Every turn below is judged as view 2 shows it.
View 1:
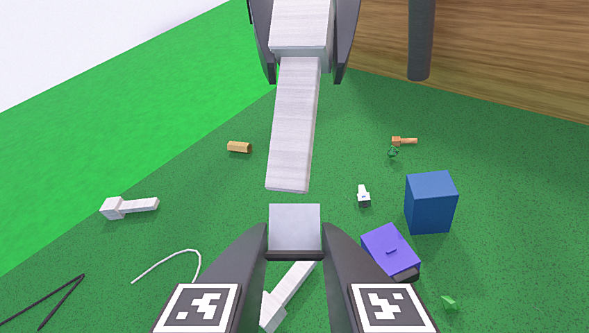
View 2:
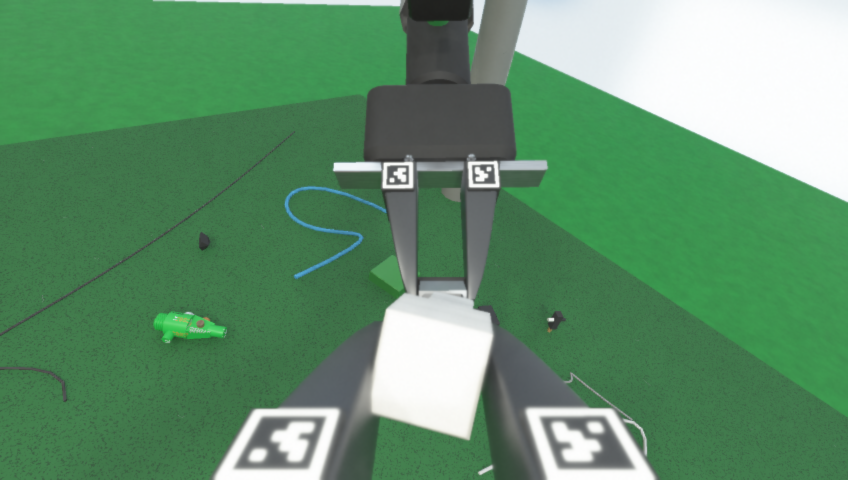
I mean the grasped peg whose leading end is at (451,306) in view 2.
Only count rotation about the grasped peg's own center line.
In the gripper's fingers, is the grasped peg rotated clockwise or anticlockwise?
clockwise
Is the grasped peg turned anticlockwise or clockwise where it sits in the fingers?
clockwise
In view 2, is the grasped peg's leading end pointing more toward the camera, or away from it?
away
